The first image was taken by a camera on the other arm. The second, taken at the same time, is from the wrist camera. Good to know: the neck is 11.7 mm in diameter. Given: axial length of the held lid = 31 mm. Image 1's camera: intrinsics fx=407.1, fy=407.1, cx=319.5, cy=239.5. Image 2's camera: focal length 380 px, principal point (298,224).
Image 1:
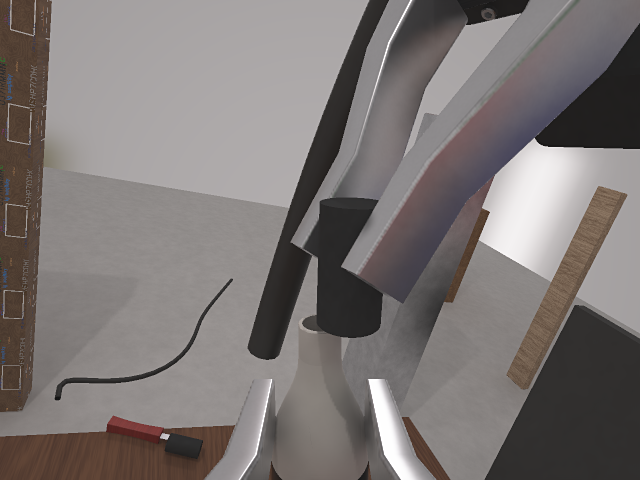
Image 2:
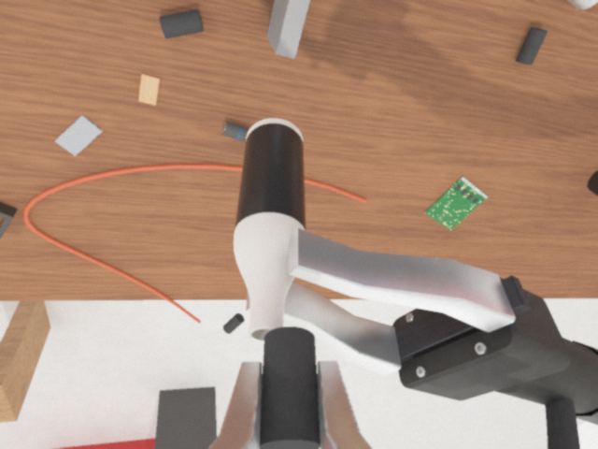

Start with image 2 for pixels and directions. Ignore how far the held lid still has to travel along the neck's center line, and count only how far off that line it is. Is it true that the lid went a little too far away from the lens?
No

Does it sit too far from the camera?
No.

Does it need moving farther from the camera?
Yes.

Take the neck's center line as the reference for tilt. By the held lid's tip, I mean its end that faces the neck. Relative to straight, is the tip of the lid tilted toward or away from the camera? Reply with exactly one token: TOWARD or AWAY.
AWAY

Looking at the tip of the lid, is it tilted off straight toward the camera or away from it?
Away

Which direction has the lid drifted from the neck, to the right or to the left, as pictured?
It has drifted to the right.

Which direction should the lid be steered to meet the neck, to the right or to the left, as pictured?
It should be steered to the left.

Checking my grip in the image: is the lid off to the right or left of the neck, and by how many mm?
Right, 7.8 mm
